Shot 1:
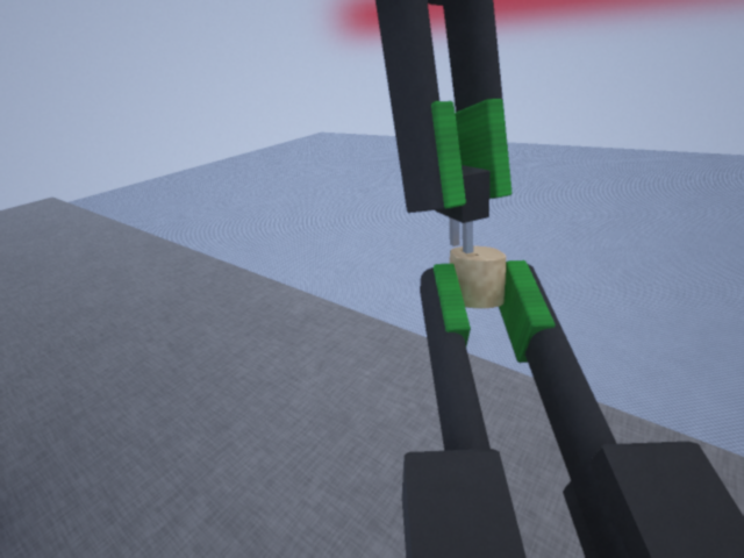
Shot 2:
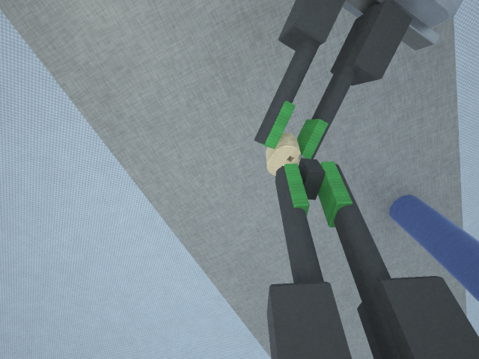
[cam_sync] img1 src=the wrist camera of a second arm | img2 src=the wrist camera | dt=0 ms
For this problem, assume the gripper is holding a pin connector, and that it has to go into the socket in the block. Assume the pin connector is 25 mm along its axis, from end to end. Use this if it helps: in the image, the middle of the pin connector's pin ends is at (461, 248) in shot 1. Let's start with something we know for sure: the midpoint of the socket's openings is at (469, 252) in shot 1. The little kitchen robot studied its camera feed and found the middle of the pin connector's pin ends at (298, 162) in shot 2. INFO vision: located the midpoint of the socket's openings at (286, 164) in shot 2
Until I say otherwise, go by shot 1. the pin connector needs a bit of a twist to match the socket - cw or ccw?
cw

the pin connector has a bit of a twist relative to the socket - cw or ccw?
ccw

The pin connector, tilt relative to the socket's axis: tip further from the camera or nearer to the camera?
further

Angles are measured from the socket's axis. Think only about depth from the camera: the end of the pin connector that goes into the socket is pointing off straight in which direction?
Away from the camera

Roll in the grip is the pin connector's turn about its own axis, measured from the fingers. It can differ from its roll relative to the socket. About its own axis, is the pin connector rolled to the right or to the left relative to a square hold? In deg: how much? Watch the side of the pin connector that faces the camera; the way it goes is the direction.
12 degrees left

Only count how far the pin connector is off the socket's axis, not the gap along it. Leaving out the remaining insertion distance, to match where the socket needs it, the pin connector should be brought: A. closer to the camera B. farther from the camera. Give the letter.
B
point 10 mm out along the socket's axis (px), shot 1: (469, 222)
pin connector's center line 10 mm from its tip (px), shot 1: (460, 218)
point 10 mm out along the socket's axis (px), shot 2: (288, 174)
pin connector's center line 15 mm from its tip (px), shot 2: (306, 175)
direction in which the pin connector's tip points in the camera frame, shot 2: [-0.08, -0.53, 0.84]
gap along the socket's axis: 0.0026 m
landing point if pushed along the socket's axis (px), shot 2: (298, 160)
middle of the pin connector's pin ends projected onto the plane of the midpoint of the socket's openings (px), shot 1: (461, 256)

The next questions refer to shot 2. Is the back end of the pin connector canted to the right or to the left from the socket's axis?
right

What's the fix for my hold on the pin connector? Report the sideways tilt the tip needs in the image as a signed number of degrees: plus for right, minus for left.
9°

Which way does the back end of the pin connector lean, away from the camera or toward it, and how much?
Toward the camera, 4 degrees.
